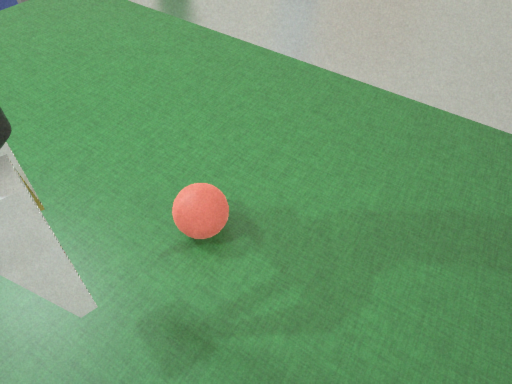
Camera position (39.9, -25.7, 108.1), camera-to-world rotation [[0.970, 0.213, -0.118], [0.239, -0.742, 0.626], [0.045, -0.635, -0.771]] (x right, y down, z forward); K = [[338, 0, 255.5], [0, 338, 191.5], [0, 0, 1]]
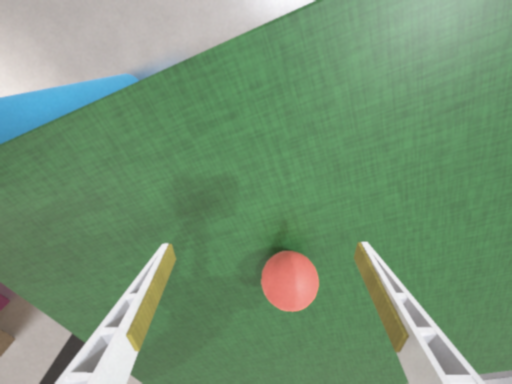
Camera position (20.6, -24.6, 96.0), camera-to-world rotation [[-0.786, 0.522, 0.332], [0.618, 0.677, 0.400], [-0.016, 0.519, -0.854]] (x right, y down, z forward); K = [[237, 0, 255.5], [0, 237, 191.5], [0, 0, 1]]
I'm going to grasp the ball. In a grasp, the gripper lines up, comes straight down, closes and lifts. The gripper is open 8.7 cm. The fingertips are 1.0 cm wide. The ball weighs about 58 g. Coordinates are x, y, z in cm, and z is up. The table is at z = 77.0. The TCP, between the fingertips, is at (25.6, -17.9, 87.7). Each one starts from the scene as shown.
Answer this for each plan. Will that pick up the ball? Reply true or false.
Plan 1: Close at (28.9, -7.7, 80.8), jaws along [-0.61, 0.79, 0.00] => false
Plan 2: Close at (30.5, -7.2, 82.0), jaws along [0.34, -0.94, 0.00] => false
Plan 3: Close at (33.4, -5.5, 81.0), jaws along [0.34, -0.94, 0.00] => false
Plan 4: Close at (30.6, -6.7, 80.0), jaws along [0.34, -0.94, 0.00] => true
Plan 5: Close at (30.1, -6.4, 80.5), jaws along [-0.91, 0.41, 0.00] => true
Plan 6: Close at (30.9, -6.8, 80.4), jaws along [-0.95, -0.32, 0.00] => true
